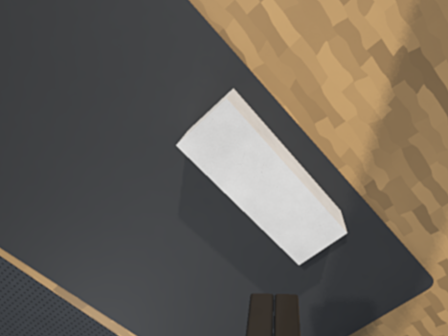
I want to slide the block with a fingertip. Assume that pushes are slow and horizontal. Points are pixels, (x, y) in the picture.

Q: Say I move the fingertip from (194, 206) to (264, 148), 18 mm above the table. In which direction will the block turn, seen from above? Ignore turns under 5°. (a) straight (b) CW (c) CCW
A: b
